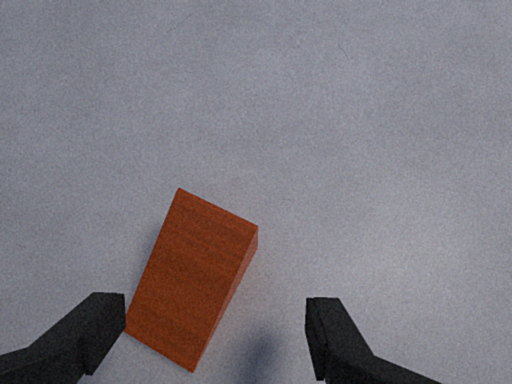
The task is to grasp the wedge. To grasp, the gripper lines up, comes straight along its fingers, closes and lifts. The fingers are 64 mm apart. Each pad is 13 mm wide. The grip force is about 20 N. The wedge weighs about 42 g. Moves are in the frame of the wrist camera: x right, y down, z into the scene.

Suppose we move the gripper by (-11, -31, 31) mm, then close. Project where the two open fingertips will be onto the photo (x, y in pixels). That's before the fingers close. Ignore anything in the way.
(129, 216) and (270, 219)

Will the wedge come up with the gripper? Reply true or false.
true

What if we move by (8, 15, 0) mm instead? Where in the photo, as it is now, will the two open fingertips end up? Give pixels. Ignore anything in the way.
(149, 352) and (328, 356)

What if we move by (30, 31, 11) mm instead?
(214, 378) and (377, 382)
